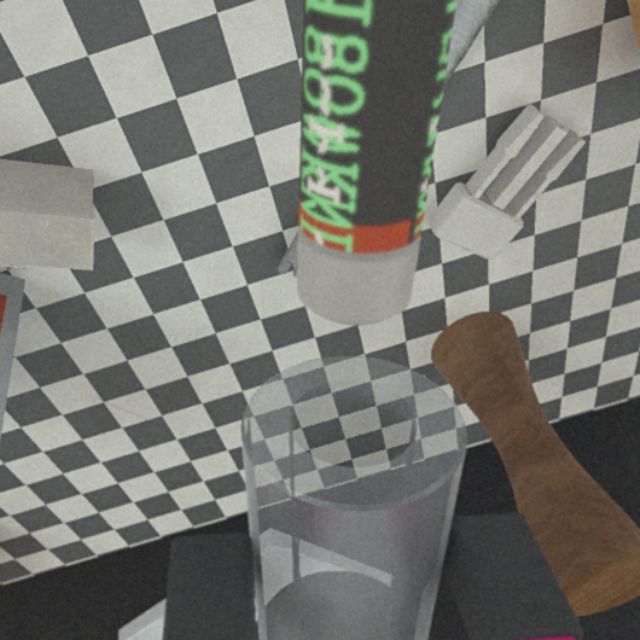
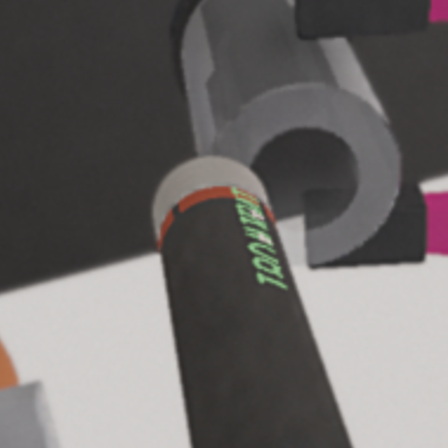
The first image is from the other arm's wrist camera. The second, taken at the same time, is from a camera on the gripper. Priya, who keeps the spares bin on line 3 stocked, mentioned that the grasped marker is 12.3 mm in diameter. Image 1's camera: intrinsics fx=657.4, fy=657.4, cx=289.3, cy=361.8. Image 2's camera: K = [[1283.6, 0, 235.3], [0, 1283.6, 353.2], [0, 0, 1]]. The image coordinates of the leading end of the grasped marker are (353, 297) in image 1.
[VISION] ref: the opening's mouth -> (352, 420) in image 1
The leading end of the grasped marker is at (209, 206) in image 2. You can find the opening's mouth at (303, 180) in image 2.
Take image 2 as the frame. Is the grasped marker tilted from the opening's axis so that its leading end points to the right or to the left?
Left
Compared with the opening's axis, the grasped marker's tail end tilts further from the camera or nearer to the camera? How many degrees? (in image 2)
1° nearer
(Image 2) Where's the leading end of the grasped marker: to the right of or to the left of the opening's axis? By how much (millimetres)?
11 mm left
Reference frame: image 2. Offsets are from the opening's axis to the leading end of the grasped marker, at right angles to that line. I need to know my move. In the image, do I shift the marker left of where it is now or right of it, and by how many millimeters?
Right of it, 11 mm
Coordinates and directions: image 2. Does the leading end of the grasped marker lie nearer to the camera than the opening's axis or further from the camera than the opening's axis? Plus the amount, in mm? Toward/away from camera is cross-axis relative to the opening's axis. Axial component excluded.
3 mm nearer
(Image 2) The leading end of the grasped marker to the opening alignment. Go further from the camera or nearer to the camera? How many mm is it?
3 mm further
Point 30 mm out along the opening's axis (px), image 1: (368, 122)
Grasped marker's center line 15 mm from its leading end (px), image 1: (365, 164)
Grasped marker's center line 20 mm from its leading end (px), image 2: (230, 291)
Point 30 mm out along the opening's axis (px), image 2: (347, 311)
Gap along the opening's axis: 8 mm
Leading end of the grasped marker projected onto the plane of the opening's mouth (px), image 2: (204, 177)
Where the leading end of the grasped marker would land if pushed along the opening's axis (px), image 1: (350, 353)
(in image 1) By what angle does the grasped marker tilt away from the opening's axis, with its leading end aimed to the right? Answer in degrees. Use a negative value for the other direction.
-2
